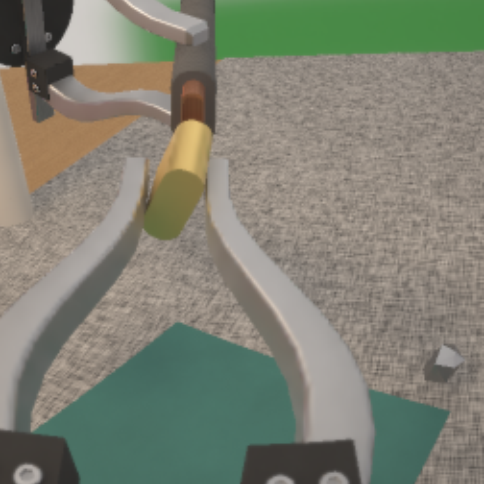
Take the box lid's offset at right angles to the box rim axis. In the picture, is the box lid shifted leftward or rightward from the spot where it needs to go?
It's shifted leftward.

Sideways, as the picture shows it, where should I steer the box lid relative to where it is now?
Further right

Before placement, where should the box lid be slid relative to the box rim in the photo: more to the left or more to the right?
It should be slid more to the right.

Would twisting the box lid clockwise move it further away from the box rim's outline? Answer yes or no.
Yes

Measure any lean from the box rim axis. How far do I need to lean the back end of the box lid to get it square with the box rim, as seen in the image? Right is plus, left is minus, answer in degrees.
5.7°

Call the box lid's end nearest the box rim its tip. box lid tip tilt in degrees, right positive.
5.7

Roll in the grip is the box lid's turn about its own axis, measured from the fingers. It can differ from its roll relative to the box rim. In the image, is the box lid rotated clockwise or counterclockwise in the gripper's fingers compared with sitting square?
clockwise

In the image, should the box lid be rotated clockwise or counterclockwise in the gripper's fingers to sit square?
counterclockwise

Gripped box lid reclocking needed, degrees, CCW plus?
+21.6°
